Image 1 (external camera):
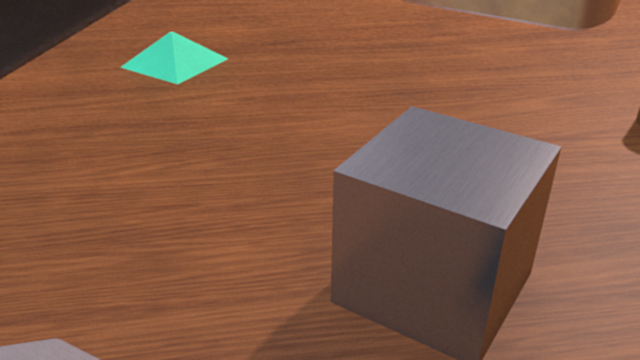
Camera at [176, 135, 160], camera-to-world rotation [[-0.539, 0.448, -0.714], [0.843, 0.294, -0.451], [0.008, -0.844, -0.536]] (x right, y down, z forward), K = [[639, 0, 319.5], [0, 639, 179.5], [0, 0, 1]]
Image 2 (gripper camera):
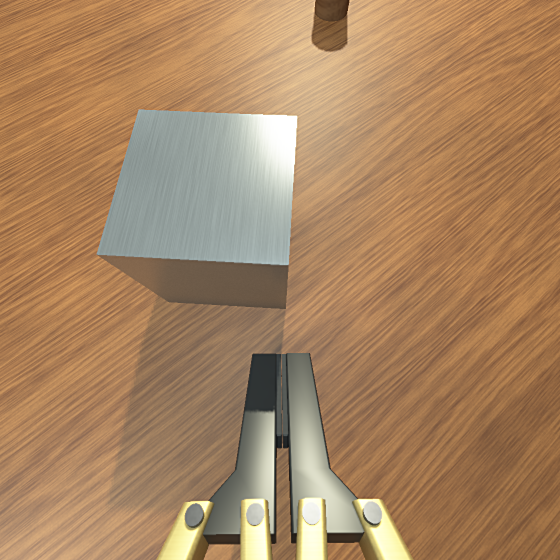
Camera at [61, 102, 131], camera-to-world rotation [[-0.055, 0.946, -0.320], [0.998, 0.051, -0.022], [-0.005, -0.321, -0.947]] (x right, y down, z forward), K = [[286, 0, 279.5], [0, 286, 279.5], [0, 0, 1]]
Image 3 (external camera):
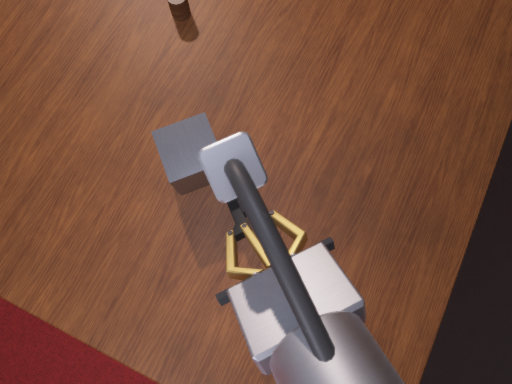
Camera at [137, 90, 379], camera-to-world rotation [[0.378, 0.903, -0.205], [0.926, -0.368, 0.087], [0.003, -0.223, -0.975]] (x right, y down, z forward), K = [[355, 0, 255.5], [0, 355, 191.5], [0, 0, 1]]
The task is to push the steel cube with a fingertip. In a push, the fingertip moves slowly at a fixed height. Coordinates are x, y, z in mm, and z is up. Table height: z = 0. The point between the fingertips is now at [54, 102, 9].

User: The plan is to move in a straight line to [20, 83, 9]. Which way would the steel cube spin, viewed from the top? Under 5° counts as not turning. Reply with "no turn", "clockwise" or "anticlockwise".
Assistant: no turn

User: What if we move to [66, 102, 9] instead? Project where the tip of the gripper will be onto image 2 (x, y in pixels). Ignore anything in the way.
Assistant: [279, 391]

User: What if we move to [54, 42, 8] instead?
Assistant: [139, 352]
